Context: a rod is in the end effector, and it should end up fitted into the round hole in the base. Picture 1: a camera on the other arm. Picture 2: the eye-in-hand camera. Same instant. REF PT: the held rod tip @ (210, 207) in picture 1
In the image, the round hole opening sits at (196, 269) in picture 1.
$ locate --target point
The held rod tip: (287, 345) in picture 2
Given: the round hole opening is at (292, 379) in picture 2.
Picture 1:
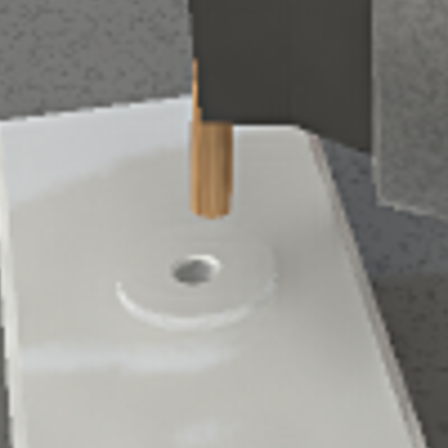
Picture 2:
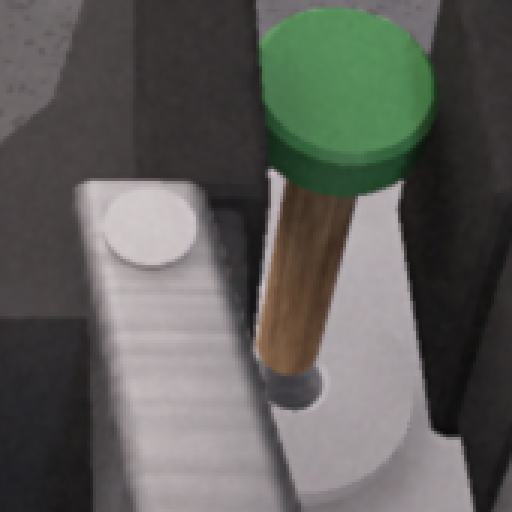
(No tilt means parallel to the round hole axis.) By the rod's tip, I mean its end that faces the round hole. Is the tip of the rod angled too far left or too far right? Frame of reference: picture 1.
Too far left

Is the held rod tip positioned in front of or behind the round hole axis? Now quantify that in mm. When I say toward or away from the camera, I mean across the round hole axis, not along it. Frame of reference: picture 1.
In front, 1 mm

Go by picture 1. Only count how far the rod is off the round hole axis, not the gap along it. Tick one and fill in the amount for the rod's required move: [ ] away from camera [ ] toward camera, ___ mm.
Away from camera, 1 mm
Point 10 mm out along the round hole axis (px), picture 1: (188, 201)
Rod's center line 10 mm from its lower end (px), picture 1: (212, 133)
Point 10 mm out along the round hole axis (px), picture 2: (300, 313)
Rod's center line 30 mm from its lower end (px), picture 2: (331, 138)
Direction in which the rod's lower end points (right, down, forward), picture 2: [0.00, 0.66, 0.75]
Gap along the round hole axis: 10 mm
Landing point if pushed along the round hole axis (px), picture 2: (280, 408)
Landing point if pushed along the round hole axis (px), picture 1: (217, 273)
